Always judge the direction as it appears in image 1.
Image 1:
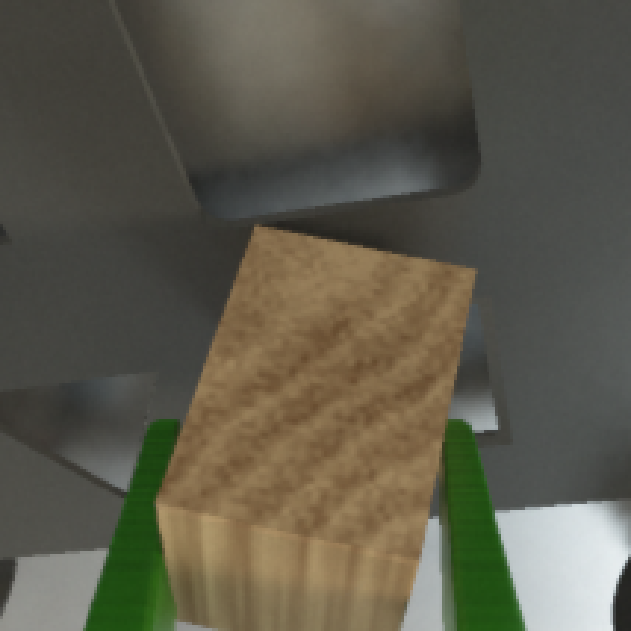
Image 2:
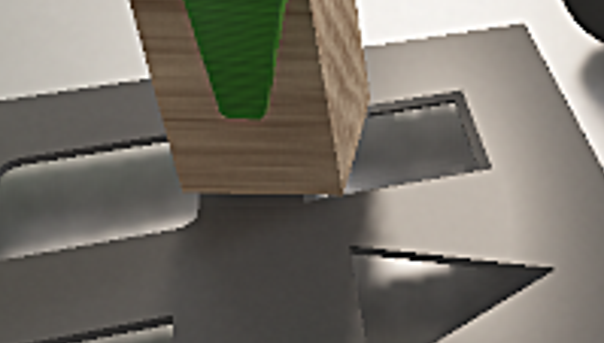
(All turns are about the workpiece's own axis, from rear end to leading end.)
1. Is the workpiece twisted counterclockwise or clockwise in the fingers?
clockwise
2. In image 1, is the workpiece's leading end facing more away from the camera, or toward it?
away
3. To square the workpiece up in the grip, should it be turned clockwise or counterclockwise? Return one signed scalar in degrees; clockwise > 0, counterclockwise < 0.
-4
